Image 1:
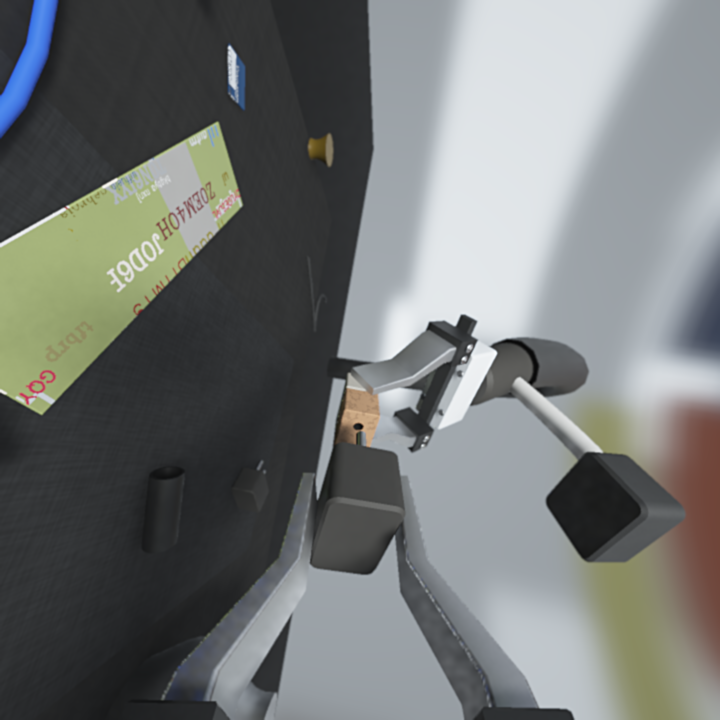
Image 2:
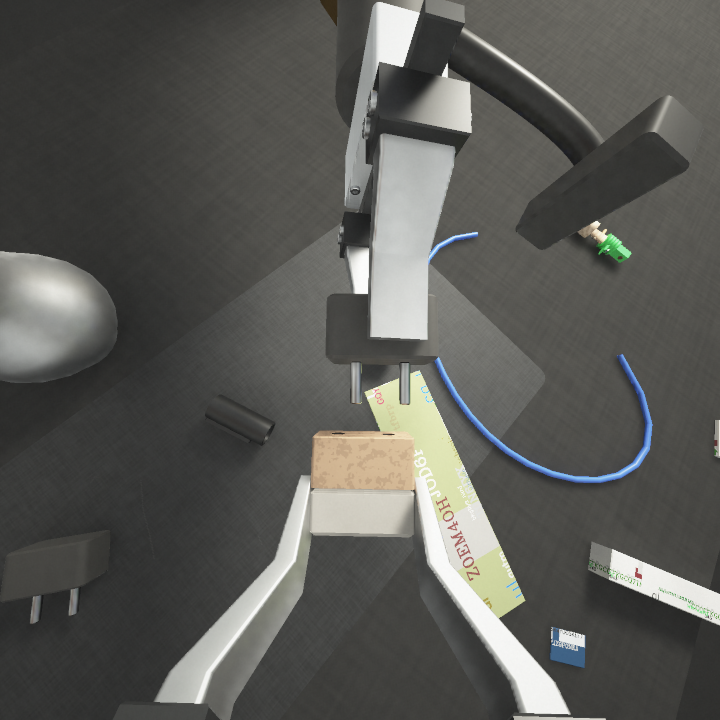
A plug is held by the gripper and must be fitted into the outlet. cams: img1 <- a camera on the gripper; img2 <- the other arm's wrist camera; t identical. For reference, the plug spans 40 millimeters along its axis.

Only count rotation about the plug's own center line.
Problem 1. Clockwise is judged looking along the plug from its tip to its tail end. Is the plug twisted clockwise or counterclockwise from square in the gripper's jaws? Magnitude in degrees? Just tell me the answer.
counterclockwise, 12.7°
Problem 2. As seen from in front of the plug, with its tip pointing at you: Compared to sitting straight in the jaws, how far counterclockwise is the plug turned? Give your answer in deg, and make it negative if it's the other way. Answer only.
12.7
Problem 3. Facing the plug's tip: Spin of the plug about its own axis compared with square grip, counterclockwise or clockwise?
counterclockwise
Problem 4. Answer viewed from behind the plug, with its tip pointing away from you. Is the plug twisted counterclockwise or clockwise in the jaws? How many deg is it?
clockwise, 12.7°
